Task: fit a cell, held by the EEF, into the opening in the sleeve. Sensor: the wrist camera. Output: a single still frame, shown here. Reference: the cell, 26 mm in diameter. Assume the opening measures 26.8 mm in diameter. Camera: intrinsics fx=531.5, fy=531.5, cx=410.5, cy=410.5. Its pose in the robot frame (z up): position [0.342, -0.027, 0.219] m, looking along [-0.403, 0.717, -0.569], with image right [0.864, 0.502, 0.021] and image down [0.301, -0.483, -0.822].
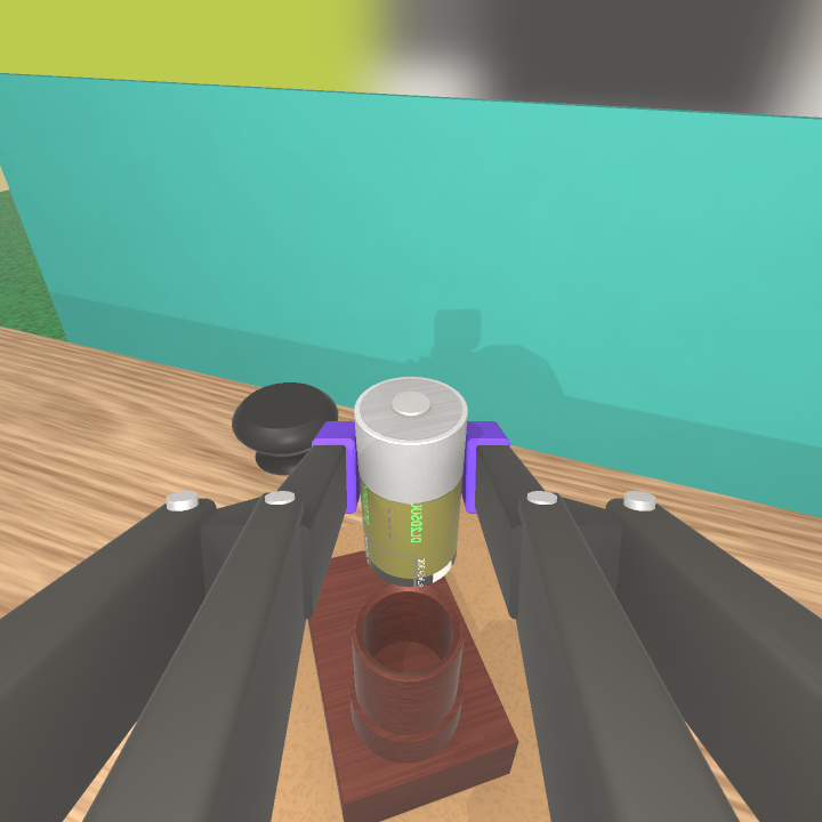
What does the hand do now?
Swing the cell's top 2° away from the camera, pivoting on its lower end. Shift the cell 9 mm towards the camera. Then guide it straight in.

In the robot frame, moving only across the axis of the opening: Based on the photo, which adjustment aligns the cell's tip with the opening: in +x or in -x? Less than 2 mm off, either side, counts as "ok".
+x

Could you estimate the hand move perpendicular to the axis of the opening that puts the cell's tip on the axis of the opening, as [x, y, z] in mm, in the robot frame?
[4.2, -8.0, 0.0]

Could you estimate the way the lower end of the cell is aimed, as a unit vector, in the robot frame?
[0.00, 0.04, -1.00]

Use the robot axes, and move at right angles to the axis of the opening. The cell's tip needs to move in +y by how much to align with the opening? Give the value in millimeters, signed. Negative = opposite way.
-8

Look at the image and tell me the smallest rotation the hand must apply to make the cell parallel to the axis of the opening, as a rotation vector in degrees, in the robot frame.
[-2, 0, 0]

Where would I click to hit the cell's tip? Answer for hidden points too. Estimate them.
[410, 548]

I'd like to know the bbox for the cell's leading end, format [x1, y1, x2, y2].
[365, 514, 456, 587]

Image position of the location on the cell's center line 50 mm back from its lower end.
[410, 406]

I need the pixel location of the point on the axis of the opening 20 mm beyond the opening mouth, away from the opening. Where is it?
[409, 582]

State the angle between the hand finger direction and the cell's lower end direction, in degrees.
65°

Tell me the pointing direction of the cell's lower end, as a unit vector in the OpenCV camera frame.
[0.00, 0.80, 0.60]

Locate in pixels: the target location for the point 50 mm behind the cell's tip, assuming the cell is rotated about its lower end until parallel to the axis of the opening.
[415, 402]

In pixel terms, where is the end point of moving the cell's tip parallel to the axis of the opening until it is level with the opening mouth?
[409, 599]
